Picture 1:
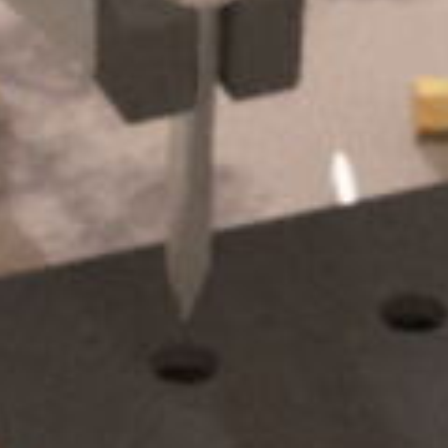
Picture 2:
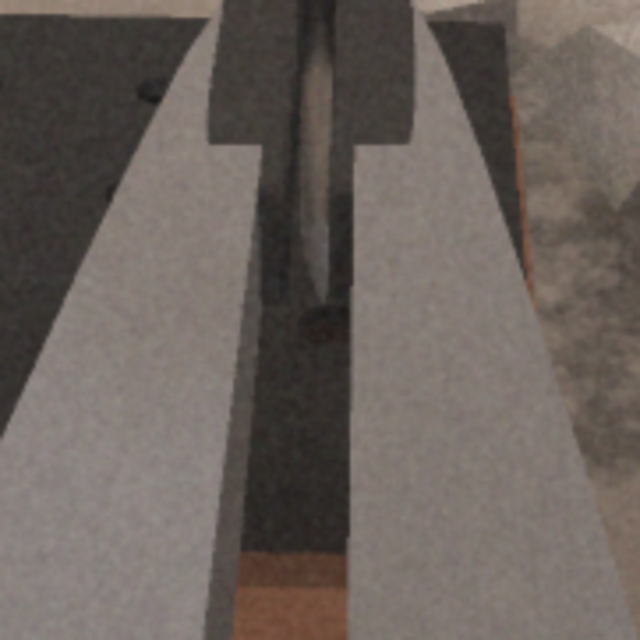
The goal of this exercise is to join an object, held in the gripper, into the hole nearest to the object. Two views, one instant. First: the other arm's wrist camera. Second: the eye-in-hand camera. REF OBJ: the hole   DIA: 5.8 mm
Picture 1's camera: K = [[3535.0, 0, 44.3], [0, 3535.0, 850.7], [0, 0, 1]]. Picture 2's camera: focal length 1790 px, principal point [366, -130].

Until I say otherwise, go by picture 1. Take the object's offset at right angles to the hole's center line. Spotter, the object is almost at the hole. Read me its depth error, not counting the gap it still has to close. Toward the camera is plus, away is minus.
-1.5 mm
